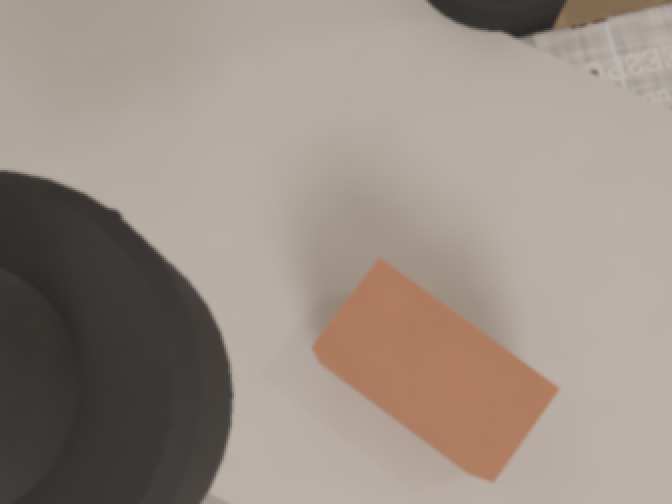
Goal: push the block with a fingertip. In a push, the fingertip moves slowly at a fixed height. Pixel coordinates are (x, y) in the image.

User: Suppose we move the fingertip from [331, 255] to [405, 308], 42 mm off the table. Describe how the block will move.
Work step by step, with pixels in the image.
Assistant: In the image, it goes mostly right.
The center of mass is at [427, 374]. Projected to the push's height, it's at [430, 371].
The push's line passes above the center of mass.
Pushing right, above the center of mass, turns it clockwise.
Answer: It slides, and turns clockwise by about 5° (seen from above).
